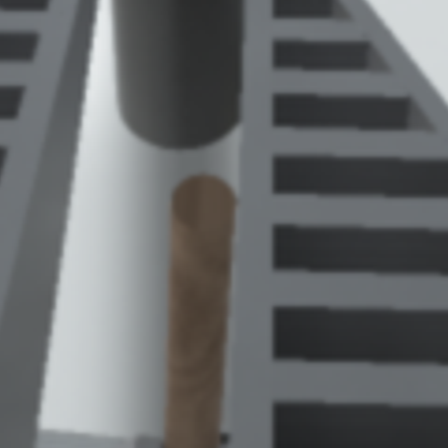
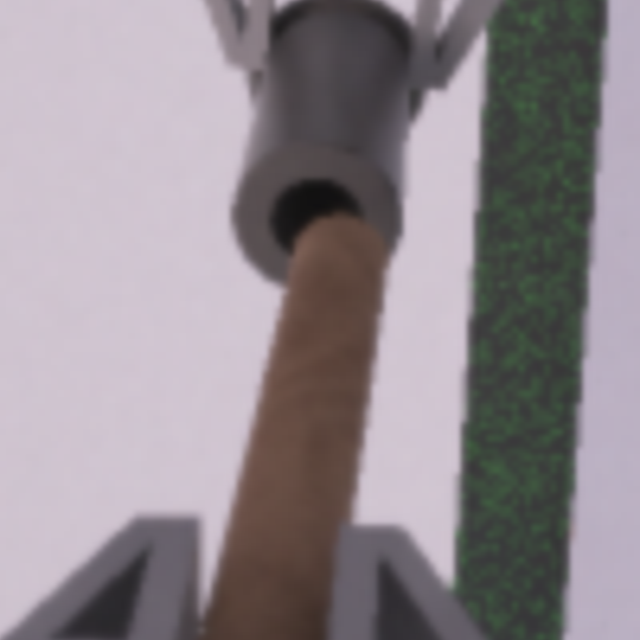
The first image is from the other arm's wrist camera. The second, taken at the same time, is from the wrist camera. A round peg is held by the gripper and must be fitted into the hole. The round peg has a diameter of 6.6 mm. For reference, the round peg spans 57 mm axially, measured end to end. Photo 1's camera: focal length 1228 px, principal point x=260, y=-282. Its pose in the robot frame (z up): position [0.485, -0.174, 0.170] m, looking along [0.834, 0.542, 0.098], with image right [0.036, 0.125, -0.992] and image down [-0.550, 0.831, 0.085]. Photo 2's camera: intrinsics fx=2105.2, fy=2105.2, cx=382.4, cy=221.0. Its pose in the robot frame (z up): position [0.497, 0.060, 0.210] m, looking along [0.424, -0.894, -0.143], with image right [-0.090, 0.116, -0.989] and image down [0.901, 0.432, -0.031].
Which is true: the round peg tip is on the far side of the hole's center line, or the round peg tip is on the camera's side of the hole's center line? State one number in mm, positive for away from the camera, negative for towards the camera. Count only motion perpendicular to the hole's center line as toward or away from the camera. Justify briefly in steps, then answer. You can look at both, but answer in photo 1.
Photo 1: tip at x=203, y=201, hole at x=182, y=96
Photo 2: tip at x=341, y=259, hole at x=316, y=221
Let g be the gap along the axis, d the offset away from photo 1's camera, and s the offset to the right in photo 1
s ≈ 1.9 mm
In photo 1 it looks 10.1 mm out along the axis: 0.64 g - 0.77 d + 0.01 s = 10.1
In photo 2 it looks 2.4 mm out along the axis: 0.43 g + 0.9 d + 0.03 s = 2.4
Solving: g = 12.0 mm, d = -3.1 mm
=> -3.1
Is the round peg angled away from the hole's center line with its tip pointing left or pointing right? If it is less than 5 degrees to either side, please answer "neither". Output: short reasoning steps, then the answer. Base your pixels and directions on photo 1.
Tip at x=203, y=201
30 mm back along its center line: x=195, y=375
If it were straight, that would be at x=204, y=364
The difference has a component of 9.1 px left
At about 8.84 px/mm, that's 9.1 / 8.84 = 1.0 mm
Its tail end leans asin(1.0 / 30) = 2° that way, so its tip points right
=> neither
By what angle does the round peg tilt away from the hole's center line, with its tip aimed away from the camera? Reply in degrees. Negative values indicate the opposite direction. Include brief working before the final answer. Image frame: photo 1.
Tip at x=203, y=201
30 mm back along its center line: x=195, y=375
If it were straight, that would be at x=204, y=364
The difference has a component of 11.1 px towards the camera
At about 8.77 px/mm, that's 11.1 / 8.77 = 1.3 mm
Its tail end leans asin(1.3 / 30) = 2° that way, so its tip points away from the camera
=> 2
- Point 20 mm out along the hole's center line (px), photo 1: x=185, y=222
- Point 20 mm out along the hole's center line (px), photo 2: x=298, y=349
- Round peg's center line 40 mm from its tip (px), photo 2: x=281, y=569
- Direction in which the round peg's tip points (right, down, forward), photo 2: [0.06, -0.38, 0.92]
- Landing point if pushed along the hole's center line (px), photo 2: x=349, y=188
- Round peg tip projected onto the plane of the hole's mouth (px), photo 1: x=203, y=123
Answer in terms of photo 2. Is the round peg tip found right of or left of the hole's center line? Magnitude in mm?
Right, 2.1 mm
